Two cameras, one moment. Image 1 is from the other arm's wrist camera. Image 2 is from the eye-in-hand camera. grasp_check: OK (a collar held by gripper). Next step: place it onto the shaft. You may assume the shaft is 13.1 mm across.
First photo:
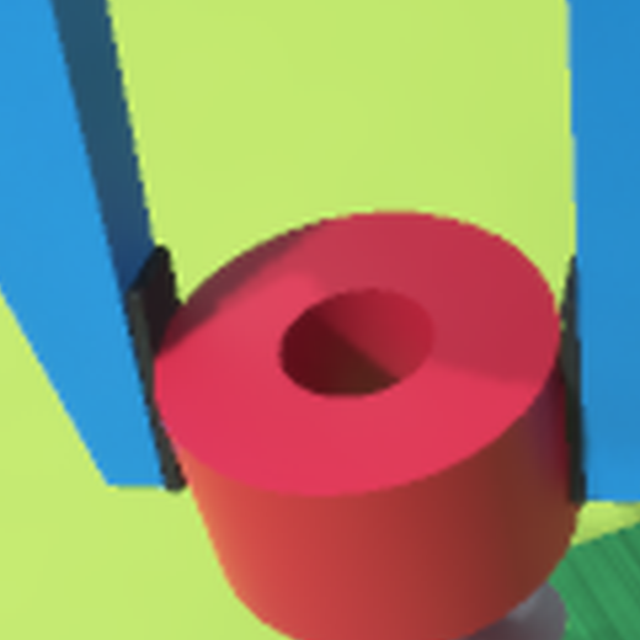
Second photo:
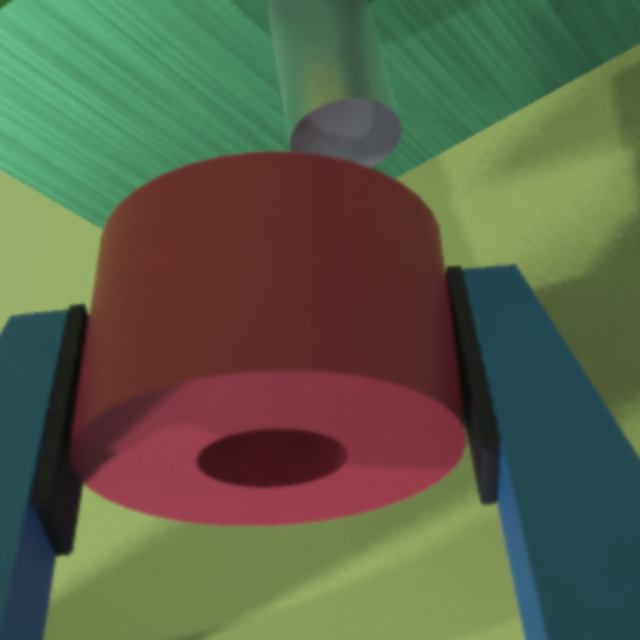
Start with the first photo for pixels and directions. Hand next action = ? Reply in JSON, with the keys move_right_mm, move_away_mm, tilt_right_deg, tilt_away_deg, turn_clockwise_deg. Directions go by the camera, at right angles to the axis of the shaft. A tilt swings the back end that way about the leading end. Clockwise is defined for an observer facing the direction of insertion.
{"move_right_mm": 9.7, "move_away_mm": -2.0, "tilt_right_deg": 7, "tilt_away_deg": 1, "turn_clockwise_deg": 0}
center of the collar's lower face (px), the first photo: (399, 507)
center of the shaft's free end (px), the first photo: (502, 616)
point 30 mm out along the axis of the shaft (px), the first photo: (501, 400)
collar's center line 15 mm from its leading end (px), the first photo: (370, 396)
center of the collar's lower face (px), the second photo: (274, 253)
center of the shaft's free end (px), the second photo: (346, 138)
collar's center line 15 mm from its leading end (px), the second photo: (273, 389)
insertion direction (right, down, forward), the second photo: [-0.19, -0.70, 0.68]
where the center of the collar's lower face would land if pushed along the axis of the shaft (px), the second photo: (260, 148)
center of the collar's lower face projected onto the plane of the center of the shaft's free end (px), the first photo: (405, 604)
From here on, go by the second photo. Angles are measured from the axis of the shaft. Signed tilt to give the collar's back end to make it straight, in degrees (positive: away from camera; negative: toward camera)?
-2.2°
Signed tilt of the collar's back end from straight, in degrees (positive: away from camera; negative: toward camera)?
+2.2°
